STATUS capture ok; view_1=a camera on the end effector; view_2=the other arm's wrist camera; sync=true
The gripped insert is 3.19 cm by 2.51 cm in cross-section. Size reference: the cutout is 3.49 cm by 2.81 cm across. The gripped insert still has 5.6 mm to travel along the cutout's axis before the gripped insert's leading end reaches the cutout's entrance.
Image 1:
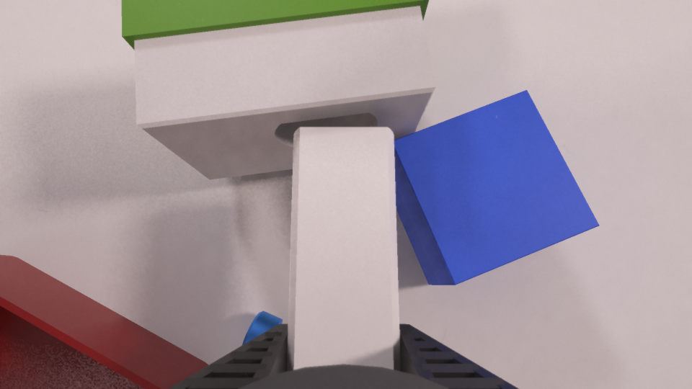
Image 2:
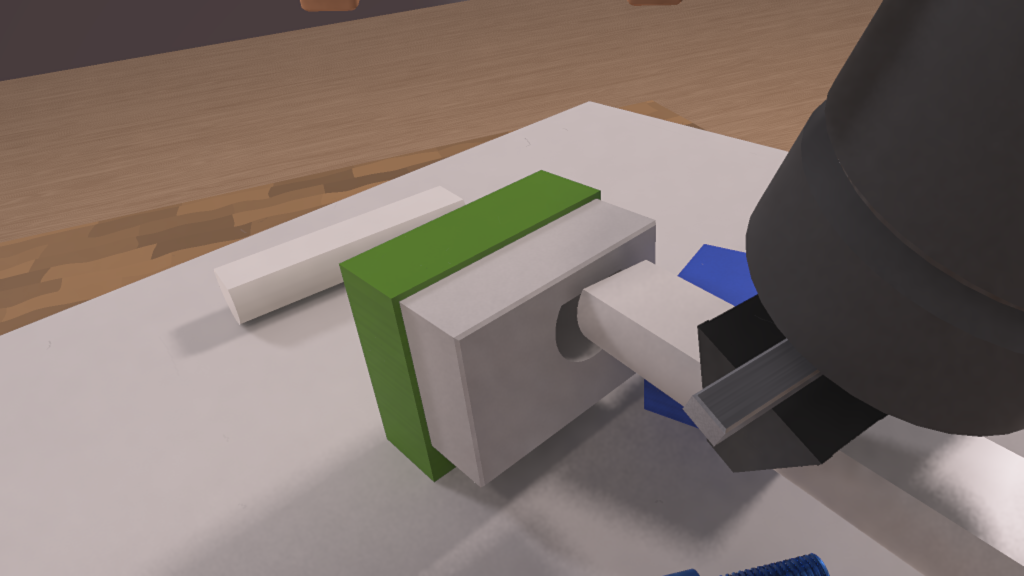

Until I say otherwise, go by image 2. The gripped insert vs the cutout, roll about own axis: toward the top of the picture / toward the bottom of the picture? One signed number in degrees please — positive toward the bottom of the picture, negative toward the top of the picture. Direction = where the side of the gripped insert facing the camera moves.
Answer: -0.6
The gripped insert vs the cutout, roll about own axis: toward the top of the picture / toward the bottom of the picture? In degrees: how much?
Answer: 0.6 degrees up
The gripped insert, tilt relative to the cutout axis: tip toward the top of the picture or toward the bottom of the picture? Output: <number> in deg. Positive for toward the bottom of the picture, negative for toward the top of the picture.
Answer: -4.7
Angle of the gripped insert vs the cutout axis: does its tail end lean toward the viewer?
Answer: Yes
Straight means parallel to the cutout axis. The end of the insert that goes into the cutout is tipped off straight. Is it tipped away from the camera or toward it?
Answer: away
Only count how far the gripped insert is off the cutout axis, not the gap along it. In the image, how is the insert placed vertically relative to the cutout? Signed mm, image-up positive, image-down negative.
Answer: +7.9 mm
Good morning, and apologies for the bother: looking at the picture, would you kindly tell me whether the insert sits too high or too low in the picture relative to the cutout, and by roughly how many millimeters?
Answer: Too high, by 7.9 mm
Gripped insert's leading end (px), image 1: [343, 138]
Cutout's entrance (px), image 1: [326, 130]
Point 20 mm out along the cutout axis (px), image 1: [334, 187]
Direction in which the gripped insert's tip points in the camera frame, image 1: [0.00, -0.98, 0.22]
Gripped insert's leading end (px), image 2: [615, 298]
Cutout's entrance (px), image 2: [593, 313]
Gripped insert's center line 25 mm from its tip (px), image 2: [671, 332]
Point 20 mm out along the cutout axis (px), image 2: [640, 337]
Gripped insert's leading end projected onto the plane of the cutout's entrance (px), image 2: [603, 291]
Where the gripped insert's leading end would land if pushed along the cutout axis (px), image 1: [341, 121]
